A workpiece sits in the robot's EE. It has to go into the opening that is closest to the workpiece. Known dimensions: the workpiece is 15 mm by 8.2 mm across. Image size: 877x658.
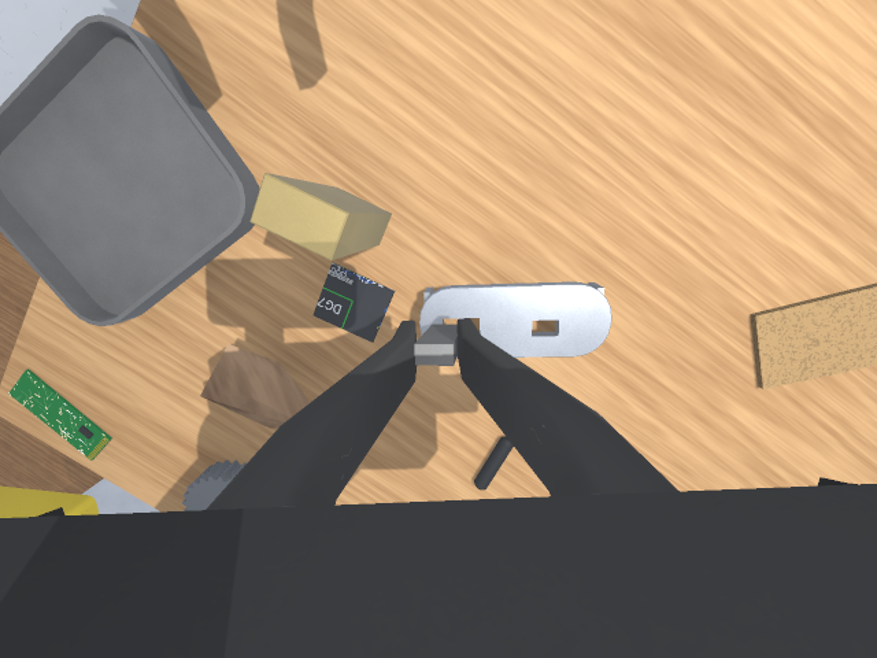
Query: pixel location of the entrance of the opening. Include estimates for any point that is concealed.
(461, 329)
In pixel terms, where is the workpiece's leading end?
(447, 332)
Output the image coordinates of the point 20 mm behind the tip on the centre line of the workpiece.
(442, 340)
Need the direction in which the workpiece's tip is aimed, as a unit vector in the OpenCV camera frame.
[0.13, -0.17, 0.98]
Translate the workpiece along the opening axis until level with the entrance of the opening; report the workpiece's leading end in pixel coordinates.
(447, 330)
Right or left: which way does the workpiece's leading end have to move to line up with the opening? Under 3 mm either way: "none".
Right
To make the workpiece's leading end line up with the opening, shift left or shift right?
Right
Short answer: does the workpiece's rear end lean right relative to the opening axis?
No
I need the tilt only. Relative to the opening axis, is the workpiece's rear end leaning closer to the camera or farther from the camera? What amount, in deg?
5.9 degrees closer
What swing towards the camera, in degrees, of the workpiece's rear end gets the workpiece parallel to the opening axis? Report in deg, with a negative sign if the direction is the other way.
-5.9
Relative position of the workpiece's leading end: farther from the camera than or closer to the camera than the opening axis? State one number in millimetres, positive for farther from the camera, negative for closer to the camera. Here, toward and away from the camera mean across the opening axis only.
1.5
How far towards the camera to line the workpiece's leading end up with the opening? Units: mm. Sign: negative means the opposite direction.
1.5
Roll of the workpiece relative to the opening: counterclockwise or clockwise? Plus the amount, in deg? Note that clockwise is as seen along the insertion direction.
0.6 degrees clockwise
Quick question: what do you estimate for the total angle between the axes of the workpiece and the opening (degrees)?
6.8
